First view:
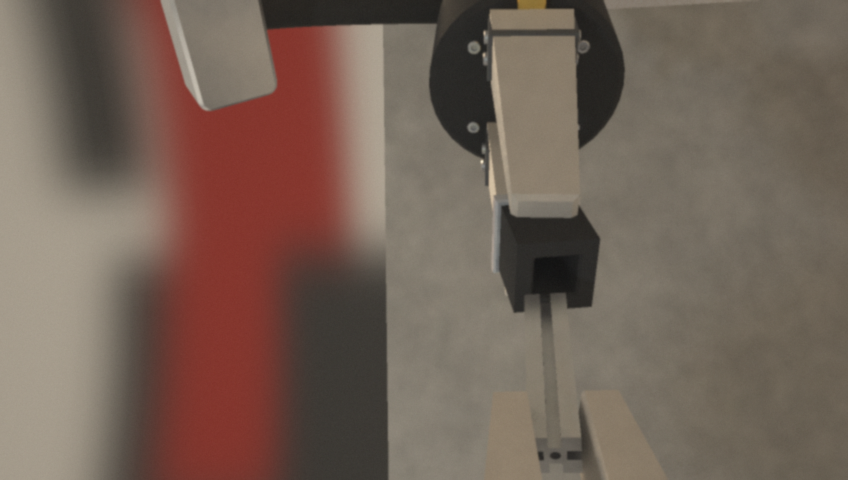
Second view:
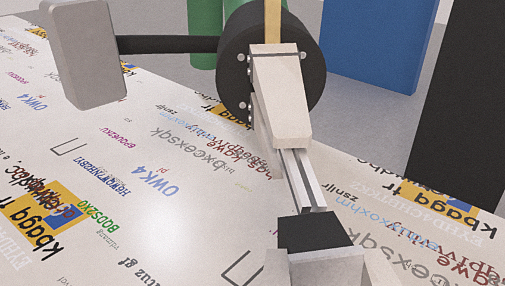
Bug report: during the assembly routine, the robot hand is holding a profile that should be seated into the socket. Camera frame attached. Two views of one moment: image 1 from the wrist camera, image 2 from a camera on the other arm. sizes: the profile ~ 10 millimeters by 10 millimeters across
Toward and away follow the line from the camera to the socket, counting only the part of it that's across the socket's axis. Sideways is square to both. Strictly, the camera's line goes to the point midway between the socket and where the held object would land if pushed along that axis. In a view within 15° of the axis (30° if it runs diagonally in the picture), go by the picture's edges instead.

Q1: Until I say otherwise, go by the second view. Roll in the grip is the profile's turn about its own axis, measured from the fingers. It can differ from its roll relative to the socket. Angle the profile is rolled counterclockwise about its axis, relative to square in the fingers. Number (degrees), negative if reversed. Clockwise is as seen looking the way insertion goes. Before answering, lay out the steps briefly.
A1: Across its leading end, its midline runs from [299, 215] to [324, 215]
Square in the fingers, that would run from [299, 217] to [324, 214]
So it's rolled about 7° counterclockwise
So: 7
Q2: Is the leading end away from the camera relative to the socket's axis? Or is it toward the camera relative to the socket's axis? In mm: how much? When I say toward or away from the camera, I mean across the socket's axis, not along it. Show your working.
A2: The second view: leading end at [312, 215], socket at [304, 237]
The first view: leading end at [545, 309], socket at [555, 276]
Let g be the gap along the axis, d the offset away from the second view's camera, and s the offset to the right in the second view
s ≈ 6.0 mm
In the second view it looks 6.3 mm out along the axis: 0.66 g - 0.75 d + 0.02 s = 6.3
In the first view it looks 6.4 mm out along the axis: 0.6 g + 0.58 d + 0.54 s = 6.4
Solving: g = 7.1 mm, d = -1.9 mm
So: toward, 1.9 mm
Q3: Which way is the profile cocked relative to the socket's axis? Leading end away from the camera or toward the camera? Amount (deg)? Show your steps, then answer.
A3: Leading end at [312, 215]
30 mm back along its center line: [295, 166]
If it were straight, that would be at [293, 177]
The difference has a component of 10.2 px toward the camera
At about 1.88 px/mm, that's 10.2 / 1.88 = 5.4 mm
Its rear end leans asin(5.4 / 30) = 10° that way, so its leading end points away from the camera
So: away, 10 degrees
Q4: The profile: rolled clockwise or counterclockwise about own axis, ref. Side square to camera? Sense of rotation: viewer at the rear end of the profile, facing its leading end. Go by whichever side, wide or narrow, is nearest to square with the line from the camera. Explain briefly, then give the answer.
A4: Across its leading end, its midline runs from [299, 215] to [324, 215]
Square to the camera, that would run from [299, 219] to [324, 211]
So it's rolled about 25° counterclockwise
So: counterclockwise
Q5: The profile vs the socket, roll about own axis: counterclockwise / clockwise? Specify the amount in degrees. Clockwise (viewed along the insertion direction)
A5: counterclockwise, 7 degrees
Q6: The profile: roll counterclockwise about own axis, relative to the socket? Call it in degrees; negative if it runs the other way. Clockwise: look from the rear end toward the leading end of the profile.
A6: 7
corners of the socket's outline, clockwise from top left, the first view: [535, 259], [580, 256], [576, 293], [532, 296]
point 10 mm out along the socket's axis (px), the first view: [566, 299]
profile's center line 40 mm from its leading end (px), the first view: [553, 434]
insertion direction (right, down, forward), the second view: [0.16, 0.41, -0.90]
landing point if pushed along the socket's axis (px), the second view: [317, 226]
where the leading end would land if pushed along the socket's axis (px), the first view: [539, 293]
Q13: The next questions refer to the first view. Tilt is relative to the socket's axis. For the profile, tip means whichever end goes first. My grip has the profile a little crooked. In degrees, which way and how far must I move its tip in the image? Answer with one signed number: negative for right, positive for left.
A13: 11°
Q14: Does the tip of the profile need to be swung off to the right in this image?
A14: No.
